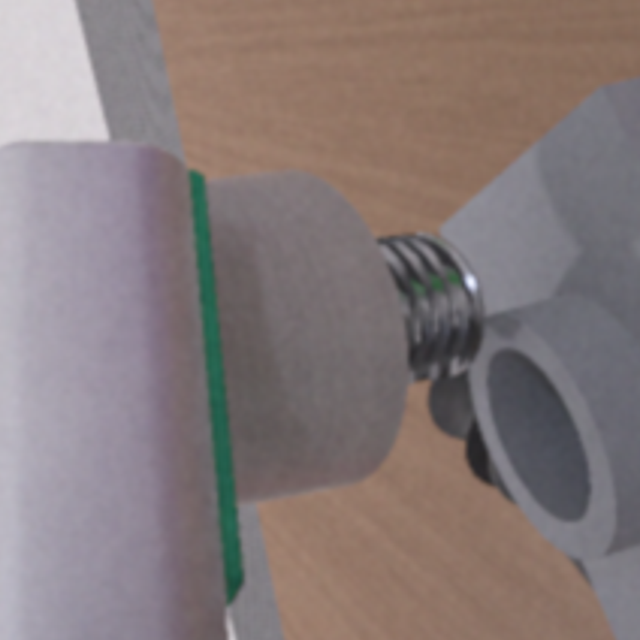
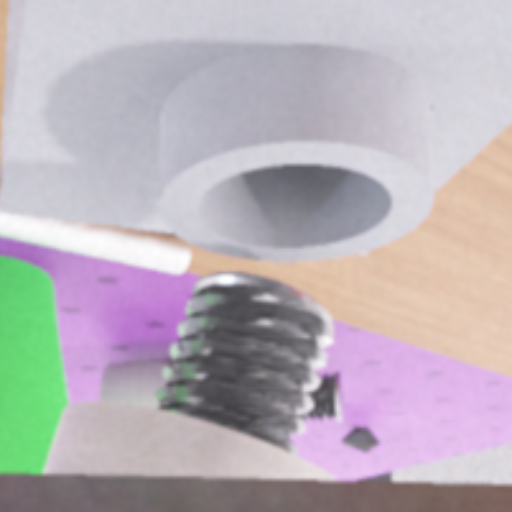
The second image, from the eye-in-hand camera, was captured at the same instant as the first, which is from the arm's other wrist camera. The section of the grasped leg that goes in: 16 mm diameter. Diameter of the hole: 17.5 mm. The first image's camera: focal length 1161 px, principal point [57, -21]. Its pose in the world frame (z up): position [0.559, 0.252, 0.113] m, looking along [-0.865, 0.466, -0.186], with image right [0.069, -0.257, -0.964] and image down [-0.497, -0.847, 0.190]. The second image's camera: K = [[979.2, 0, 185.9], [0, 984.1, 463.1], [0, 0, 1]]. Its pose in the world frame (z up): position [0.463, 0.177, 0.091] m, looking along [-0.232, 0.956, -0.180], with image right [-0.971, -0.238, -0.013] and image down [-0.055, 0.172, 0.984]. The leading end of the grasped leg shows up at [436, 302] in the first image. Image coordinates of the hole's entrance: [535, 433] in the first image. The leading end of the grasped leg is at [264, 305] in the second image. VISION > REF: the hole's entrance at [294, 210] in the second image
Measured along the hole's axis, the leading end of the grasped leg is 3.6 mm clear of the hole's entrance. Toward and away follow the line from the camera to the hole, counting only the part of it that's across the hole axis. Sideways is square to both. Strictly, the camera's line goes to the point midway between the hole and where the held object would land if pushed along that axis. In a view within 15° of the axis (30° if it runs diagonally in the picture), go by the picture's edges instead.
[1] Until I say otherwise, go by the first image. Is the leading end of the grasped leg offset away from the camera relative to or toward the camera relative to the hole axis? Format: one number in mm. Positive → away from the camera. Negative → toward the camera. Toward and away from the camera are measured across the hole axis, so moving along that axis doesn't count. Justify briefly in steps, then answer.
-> The first image: tip at [436, 302], hole at [535, 433]
The second image: tip at [264, 305], hole at [294, 210]
Let g be the gap along the axis, d the offset away from the first image's camera, and s the offset downward in the first image
s ≈ -15.1 mm
In the first image it looks 4.4 mm out along the axis: 0.9 g + 0.44 d + 0.03 s = 4.4
In the second image it looks -3.2 mm across the axis (right is positive): 0.9 d + 0.43 s = -3.2
Solving: g = 3.6 mm, d = 3.7 mm
Answer: 3.7

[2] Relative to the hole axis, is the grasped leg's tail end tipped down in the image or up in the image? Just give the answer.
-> up

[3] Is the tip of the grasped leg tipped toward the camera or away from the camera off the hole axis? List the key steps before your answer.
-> If it were straight, the grasped leg would be seen about 66° from end-on
It's seen about 49° from end-on
Its tail end leans 66 - 49 = 17° toward the camera, so its tip points away from the camera
Answer: away
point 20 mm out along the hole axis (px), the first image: [359, 485]
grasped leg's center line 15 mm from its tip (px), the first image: [326, 319]
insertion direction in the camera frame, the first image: [0.96, -0.19, 0.19]
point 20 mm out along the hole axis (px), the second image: [295, 426]
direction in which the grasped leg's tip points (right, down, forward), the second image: [0.31, -0.93, 0.21]
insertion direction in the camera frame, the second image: [0.01, -0.98, 0.18]
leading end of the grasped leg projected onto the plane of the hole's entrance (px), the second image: [264, 273]
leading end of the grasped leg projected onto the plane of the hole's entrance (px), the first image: [464, 294]

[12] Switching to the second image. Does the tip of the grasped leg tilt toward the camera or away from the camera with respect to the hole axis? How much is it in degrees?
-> 4° away

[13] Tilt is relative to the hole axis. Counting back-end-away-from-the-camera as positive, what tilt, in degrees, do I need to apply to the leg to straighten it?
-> 4 degrees
